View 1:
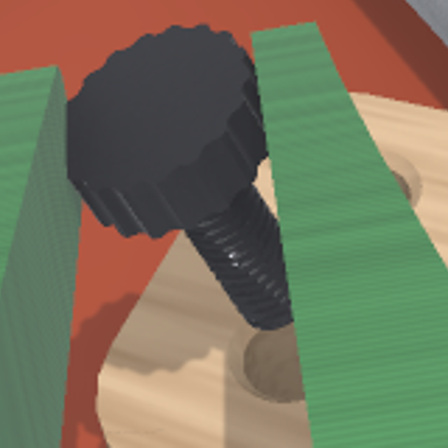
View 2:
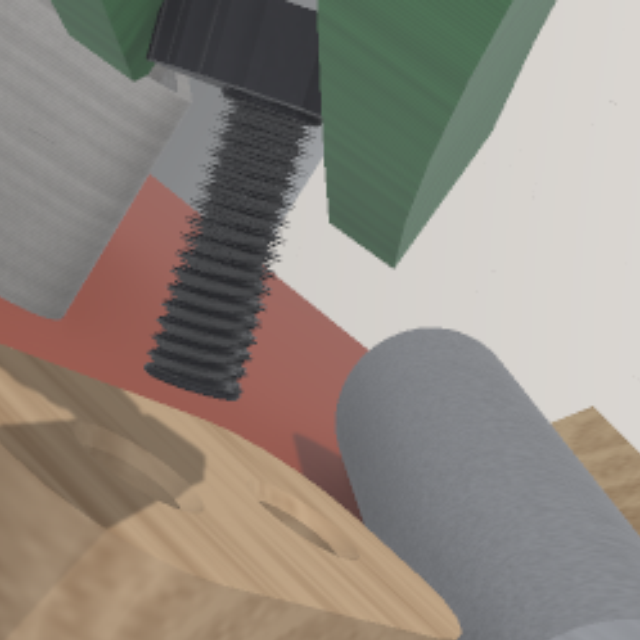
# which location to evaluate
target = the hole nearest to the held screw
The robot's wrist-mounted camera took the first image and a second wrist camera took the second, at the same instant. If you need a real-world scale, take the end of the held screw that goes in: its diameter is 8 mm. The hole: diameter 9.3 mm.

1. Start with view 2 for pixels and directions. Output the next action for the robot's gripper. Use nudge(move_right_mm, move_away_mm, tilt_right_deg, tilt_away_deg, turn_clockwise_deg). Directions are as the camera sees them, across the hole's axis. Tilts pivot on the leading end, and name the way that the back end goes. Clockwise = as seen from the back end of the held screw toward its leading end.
nudge(0.0, 0.1, 16, -3, 0)
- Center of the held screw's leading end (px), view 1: (277, 296)
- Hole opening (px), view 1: (287, 349)
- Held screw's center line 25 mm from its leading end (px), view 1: (163, 123)
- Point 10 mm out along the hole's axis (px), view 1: (274, 279)
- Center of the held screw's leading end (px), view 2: (191, 385)
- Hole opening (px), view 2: (139, 467)
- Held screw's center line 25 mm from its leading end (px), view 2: (287, 52)
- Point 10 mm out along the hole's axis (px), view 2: (207, 359)
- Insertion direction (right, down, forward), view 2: [-0.56, 0.77, 0.30]
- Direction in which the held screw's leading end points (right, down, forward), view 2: [-0.31, 0.91, 0.29]
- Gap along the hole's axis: 8 mm
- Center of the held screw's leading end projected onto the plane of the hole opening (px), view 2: (139, 467)
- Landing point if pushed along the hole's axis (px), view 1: (287, 350)
